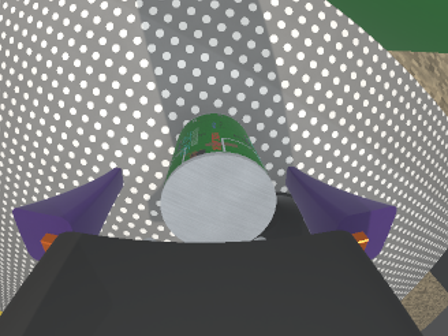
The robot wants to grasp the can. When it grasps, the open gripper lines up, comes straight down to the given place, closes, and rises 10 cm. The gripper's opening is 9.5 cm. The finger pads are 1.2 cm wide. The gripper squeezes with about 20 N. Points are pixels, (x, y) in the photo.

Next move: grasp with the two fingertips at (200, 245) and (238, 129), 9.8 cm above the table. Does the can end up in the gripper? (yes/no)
yes
